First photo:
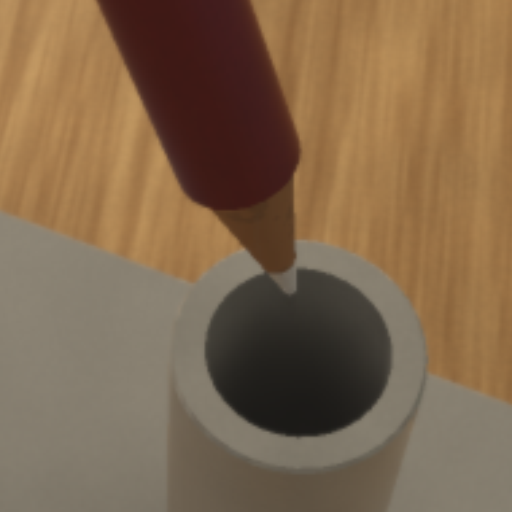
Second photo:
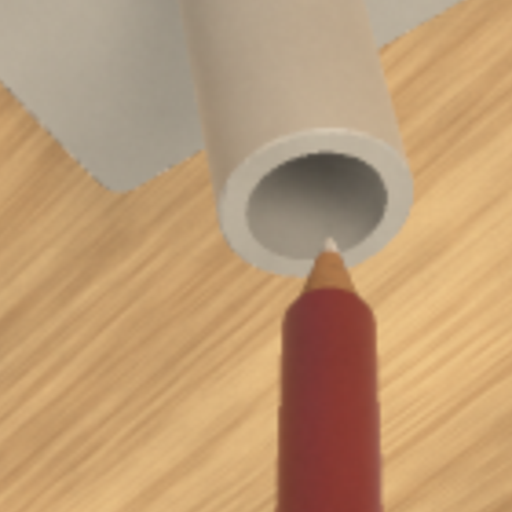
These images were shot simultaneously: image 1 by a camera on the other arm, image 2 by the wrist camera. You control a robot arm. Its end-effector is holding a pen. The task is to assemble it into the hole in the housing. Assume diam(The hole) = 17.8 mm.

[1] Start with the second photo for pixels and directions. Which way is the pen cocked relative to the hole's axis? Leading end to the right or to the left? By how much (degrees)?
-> Right, 7°

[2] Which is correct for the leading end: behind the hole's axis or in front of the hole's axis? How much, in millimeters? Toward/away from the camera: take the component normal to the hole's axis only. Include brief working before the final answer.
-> The second photo: leading end at [329, 241], hole at [316, 207]
The first photo: leading end at [290, 289], hole at [298, 349]
Let g be the gap along the axis, d the offset away from the second photo's camera, and s the offset to the right in the second photo
s ≈ 0.5 mm
In the second photo it looks 4.2 mm out along the axis: 0.7 g + 0.71 d = 4.2
In the first photo it looks 5.3 mm out along the axis: 0.45 g - 0.49 d + 0.74 s = 5.3
Solving: g = 8.4 mm, d = -2.4 mm
=> In front, 2.4 mm

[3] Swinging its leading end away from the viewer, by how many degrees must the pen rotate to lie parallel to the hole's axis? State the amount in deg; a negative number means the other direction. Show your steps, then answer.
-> Leading end at [329, 241]
30 mm back along its center line: [329, 381]
If it were straight, that would be at [372, 432]
The difference has a component of 49.3 px toward the viewer
At about 5.82 px/mm, that's 49.3 / 5.82 = 8.5 mm
Its tail end leans asin(8.5 / 30) = 16° that way, so its leading end points away from the viewer
=> -16

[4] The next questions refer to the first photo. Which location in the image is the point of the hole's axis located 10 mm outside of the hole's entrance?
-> [306, 299]

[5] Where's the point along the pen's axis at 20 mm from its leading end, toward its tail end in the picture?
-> [236, 153]

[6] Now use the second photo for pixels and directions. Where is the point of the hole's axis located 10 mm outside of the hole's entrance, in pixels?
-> [330, 265]

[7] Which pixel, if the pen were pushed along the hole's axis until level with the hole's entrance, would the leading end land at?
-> [318, 193]

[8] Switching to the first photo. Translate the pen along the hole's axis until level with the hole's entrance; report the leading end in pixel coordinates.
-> [284, 331]

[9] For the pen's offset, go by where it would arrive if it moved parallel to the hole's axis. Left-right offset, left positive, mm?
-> 1.5 mm

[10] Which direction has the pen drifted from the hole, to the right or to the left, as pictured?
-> It has drifted to the left.

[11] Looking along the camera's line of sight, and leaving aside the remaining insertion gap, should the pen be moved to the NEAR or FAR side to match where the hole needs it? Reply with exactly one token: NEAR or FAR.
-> NEAR

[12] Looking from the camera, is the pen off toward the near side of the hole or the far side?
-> Far side
